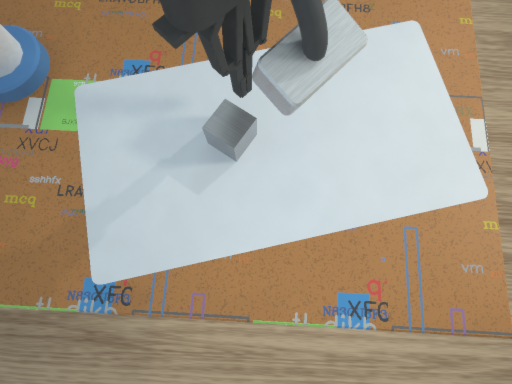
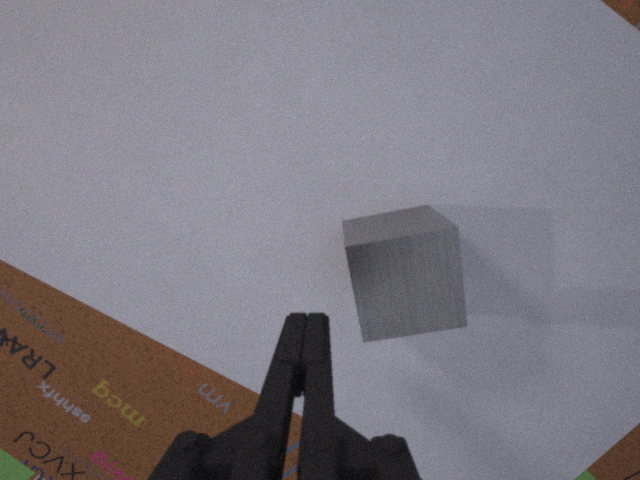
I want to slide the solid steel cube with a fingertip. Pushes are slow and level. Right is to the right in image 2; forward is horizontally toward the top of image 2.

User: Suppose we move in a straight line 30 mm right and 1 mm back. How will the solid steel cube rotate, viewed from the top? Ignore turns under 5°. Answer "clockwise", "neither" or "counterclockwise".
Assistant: counterclockwise

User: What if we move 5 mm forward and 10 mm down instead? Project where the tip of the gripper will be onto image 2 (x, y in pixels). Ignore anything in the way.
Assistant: [308, 304]
